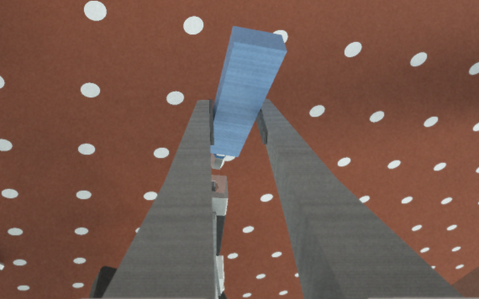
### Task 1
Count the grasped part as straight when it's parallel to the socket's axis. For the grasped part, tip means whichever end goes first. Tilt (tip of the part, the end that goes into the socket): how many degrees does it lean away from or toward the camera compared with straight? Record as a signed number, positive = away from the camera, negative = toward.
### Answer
8°
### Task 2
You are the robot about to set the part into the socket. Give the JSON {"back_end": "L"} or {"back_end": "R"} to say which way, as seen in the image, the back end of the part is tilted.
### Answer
{"back_end": "R"}
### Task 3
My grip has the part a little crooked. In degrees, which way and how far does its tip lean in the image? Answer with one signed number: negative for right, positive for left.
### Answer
8°
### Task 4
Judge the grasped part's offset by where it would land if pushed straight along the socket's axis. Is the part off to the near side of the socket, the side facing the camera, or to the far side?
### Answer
near
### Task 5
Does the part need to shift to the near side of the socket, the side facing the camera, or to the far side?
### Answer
far
